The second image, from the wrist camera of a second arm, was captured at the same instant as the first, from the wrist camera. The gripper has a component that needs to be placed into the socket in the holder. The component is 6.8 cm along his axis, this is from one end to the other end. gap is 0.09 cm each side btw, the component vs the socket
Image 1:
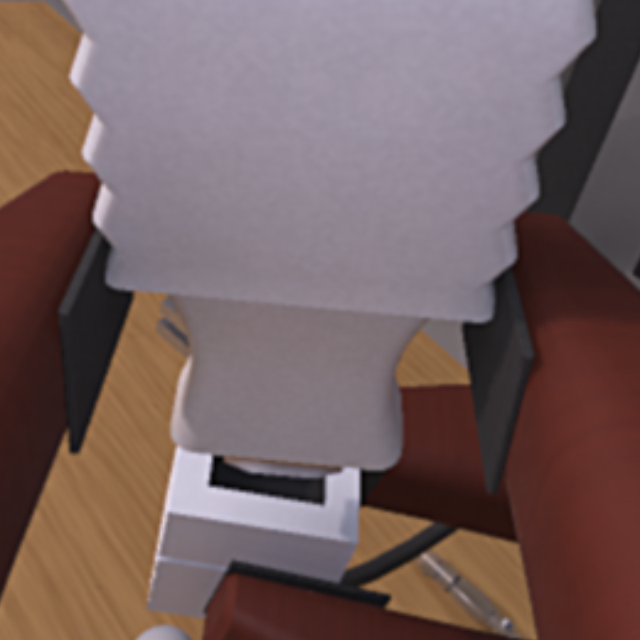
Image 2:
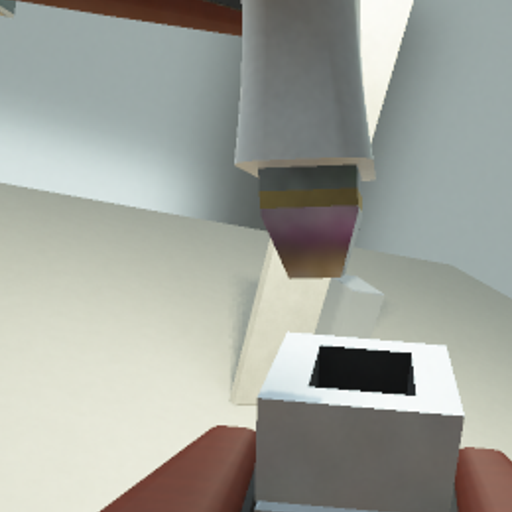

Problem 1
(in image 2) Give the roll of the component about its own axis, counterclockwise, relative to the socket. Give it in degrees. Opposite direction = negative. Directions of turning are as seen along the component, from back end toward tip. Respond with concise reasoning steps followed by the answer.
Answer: Across its tip, its midline runs from (293, 277) to (343, 276)
Matched to the socket, that would run from (293, 277) to (343, 276)
So it's rolled about 0°
So: 0
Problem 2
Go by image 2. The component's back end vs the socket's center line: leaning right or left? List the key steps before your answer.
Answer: Tip at (318, 276)
20 mm back along its center line: (308, 48)
If it were straight, that would be at (331, 43)
The difference has a component of 24.3 px left
At about 11.27 px/mm, that's 24.3 / 11.27 = 2.2 mm
Its back end leans asin(2.2 / 20) = 6° that way, so its tip points right
So: Left
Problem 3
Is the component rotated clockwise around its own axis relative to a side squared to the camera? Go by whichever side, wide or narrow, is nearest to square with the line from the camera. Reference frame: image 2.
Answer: Yes
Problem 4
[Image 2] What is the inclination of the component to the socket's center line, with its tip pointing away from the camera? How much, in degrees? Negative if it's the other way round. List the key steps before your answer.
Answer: If it were straight, the component would be seen about 79° from end-on
It's seen about 88° from end-on
Its back end leans 88 - 79 = 9° farther from the camera, so its tip points closer to the camera
So: -9
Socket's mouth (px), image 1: (270, 460)
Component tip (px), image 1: (284, 455)
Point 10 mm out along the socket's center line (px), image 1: (285, 413)
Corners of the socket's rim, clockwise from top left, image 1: (217, 416), (327, 435), (325, 506), (207, 486)
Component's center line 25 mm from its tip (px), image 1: (295, 329)
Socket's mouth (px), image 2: (364, 368)
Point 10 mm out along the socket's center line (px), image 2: (372, 270)
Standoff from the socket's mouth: 9.1 mm
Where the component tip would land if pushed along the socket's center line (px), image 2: (313, 365)
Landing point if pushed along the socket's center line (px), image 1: (269, 497)
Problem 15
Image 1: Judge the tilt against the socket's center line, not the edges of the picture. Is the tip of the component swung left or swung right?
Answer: It's swung right.
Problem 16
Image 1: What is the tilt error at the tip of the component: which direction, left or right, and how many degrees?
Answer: Right, 7°
